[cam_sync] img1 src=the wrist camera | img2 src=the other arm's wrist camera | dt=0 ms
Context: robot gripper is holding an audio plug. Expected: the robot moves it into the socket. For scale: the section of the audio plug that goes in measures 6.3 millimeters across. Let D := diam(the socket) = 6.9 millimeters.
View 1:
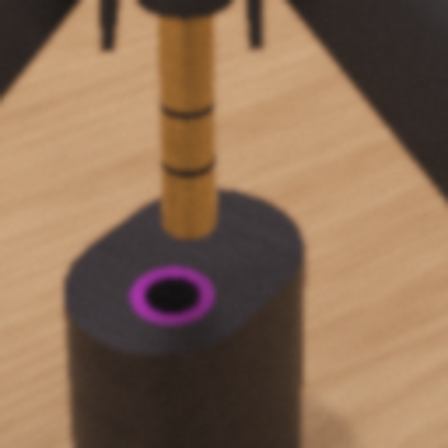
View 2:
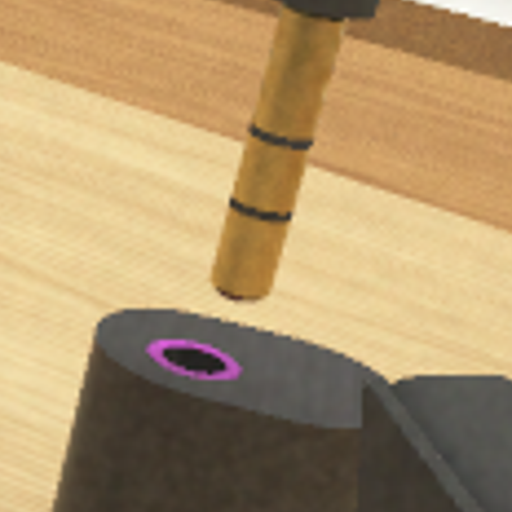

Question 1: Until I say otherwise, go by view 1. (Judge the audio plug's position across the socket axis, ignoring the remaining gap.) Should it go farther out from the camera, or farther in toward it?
Farther in toward the camera, 1.4 mm.

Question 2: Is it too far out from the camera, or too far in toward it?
Too far out from the camera, 1.4 mm.
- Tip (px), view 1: x=189, y=228
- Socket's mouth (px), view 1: x=172, y=295
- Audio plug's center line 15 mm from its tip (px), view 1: x=187, y=116
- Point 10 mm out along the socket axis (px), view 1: x=170, y=223
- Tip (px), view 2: x=237, y=294
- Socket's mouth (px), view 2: x=194, y=360
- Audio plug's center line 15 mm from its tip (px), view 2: x=276, y=153
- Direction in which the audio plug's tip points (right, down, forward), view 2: [-0.19, 0.88, 0.43]
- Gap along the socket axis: 8.2 mm
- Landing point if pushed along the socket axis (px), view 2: x=217, y=368
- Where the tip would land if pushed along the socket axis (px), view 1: x=190, y=286
